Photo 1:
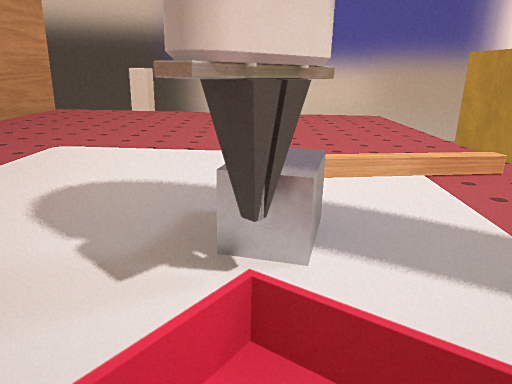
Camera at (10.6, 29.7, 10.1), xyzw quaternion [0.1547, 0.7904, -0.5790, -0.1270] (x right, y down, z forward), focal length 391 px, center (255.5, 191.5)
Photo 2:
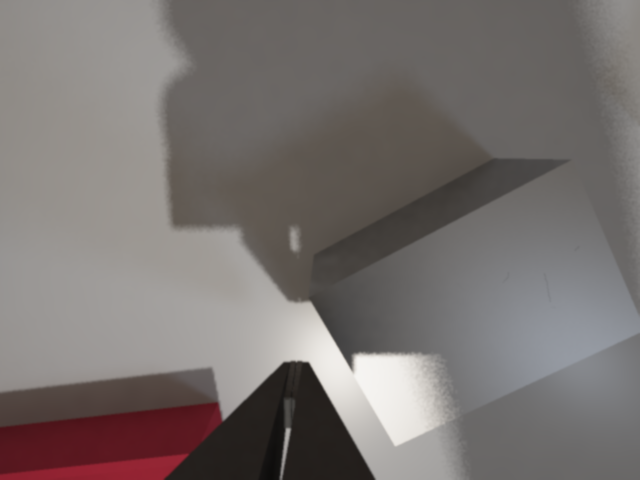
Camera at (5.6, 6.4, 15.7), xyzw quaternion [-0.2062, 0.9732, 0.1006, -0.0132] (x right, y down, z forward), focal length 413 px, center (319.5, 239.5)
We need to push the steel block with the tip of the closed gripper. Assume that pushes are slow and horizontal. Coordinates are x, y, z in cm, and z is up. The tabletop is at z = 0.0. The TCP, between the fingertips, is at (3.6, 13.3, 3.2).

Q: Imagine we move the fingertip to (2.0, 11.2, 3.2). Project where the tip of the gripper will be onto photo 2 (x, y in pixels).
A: (369, 338)

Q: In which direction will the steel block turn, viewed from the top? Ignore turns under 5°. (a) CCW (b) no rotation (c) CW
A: b

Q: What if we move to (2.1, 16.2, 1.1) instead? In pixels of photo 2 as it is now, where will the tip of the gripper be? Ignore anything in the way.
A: (306, 421)

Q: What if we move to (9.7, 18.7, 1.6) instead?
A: (99, 409)

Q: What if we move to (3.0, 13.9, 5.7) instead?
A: (300, 447)

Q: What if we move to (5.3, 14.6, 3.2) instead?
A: (233, 387)
